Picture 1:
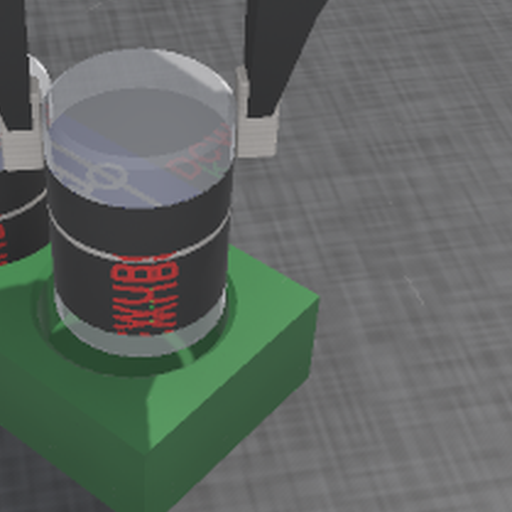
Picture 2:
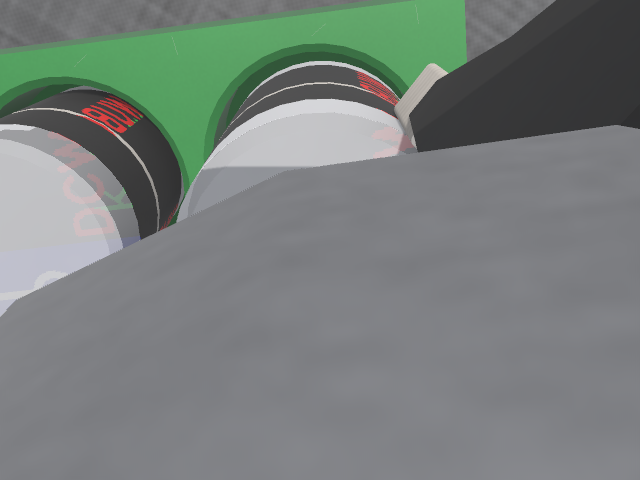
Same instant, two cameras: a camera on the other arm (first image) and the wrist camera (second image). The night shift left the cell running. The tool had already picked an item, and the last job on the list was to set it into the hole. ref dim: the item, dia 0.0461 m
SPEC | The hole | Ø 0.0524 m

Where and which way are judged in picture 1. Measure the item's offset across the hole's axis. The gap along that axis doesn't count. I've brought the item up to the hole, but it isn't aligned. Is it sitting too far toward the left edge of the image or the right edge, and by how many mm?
The right edge, 2 mm

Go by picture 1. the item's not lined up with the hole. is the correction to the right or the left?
to the left

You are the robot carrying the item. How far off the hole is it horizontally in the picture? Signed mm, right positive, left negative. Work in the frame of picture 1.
+2 mm
